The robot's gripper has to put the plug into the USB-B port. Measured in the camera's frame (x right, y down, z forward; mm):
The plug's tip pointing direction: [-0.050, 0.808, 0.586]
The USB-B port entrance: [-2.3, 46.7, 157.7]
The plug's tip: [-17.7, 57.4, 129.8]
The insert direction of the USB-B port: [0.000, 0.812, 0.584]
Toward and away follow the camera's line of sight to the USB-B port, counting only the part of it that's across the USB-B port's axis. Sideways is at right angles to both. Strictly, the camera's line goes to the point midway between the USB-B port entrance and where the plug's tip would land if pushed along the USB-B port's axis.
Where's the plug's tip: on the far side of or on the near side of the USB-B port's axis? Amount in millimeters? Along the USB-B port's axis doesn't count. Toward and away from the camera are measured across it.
near side, 27 mm

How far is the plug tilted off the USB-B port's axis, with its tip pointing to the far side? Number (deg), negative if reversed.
1

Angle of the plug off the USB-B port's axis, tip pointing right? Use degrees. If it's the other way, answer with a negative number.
-3

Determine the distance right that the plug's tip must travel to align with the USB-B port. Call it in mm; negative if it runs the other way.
19
